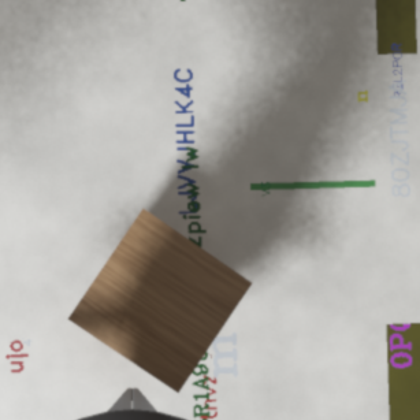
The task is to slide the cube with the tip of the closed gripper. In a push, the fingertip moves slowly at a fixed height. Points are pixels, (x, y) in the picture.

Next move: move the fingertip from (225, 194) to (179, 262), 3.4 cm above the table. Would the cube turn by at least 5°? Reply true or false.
false
